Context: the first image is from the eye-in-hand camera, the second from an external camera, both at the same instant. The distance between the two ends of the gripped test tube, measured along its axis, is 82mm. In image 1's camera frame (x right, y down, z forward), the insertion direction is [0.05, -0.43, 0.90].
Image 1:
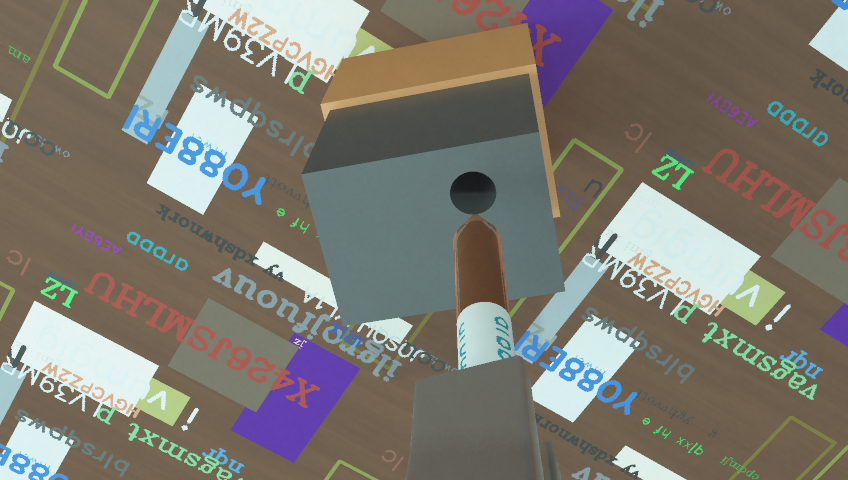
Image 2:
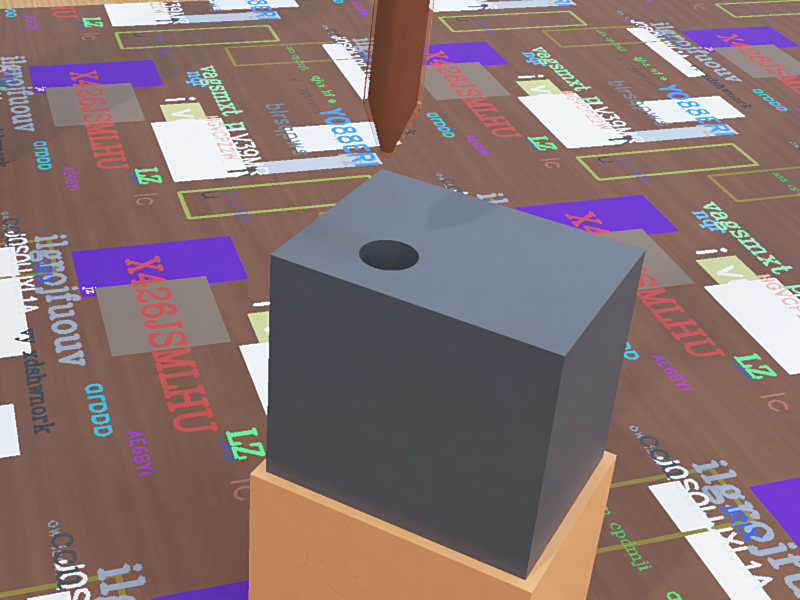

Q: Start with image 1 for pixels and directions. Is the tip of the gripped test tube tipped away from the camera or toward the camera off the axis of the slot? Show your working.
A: Tip at [475, 219]
50 mm back along its center line: [486, 353]
If it were straight, that would be at [474, 326]
The difference has a component of 27.8 px away from the camera
At about 4.63 px/mm, that's 27.8 / 4.63 = 6.0 mm
Its back end leans asin(6.0 / 50) = 7° that way, so its tip points toward the camera
=> toward
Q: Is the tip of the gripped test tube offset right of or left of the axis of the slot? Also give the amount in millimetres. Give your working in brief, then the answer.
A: Tip at [475, 219], slot at [473, 193]
Gap along the axis ≈ 22.0 mm
Pushed straight in, it lands at [475, 184]
Its miss has a component of 2.4 px right
Scale that way ≈ 3.98 px/mm
Offset = 2.4 / 3.98 = 0.6 mm
=> right, 0.6 mm
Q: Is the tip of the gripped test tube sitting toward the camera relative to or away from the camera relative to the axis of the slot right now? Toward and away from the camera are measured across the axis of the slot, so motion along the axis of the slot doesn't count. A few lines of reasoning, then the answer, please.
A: Image 1: tip at [475, 219], slot at [473, 193]
Image 2: tip at [386, 154], slot at [389, 254]
Let g be the gap along the axis, d the offset away from image 1's camera, and s the offset to the right in image 1
s ≈ 0.6 mm
In image 1 it looks 6.0 mm out along the axis: 0.38 g + 0.93 d = 6.0
In image 2 it looks 18.2 mm out along the axis: 0.86 g + 0.4 d + 0.3 s = 18.2
Solving: g = 22.2 mm, d = -2.6 mm
=> toward
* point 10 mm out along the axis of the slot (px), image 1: [472, 208]
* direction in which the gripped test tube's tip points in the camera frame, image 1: [0.00, -0.53, 0.85]
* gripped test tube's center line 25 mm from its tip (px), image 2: [401, 19]
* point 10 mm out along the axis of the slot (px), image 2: [392, 209]
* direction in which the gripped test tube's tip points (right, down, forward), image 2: [-0.11, 0.90, 0.43]
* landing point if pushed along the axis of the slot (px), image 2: [378, 258]
